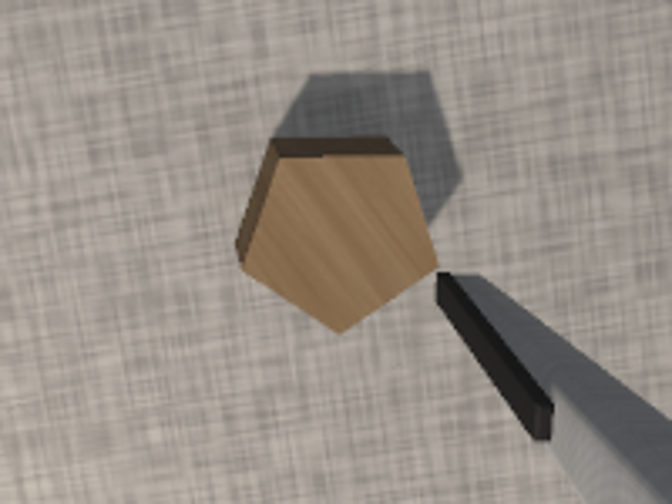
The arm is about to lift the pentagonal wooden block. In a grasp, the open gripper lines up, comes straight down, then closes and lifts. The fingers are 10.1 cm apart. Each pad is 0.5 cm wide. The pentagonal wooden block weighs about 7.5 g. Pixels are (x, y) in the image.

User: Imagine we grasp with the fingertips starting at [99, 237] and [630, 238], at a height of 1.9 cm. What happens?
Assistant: The fingers miss it, and close on air.
